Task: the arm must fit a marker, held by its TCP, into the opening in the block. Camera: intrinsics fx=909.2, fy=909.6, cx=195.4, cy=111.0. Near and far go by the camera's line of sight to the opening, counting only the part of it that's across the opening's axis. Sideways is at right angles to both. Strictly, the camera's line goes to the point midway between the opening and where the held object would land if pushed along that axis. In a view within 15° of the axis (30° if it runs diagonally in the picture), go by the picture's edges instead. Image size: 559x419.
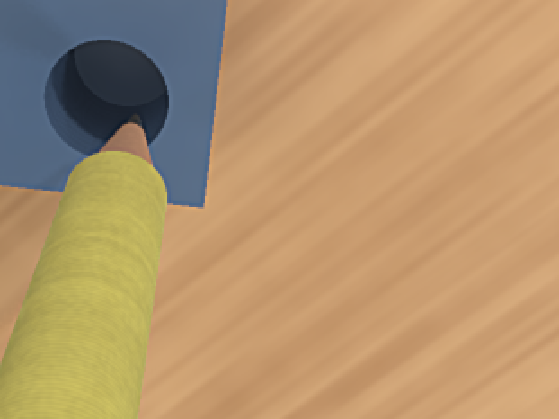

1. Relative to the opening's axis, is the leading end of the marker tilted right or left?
Left
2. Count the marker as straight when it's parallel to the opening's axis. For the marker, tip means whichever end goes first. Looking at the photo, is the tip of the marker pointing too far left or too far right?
It's pointing too far left.
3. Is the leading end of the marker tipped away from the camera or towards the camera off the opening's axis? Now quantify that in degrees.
4° towards
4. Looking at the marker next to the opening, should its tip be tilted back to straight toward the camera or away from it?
Its tip should be tilted back away from the camera.
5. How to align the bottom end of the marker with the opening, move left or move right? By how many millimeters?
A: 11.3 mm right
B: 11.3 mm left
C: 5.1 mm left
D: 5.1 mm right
C
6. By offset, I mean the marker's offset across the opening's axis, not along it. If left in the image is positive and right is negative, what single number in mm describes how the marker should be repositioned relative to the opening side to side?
+5.1 mm
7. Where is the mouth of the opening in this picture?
(106, 100)
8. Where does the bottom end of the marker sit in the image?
(135, 118)
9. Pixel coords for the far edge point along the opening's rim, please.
(85, 154)
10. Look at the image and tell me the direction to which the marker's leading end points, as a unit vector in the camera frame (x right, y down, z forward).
[0.03, -0.38, 0.92]
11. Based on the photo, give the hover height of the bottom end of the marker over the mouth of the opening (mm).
8.2
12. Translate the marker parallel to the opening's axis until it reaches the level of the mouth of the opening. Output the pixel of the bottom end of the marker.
(140, 102)
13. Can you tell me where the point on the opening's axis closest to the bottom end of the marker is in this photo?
(99, 116)
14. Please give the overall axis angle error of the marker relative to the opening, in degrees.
5
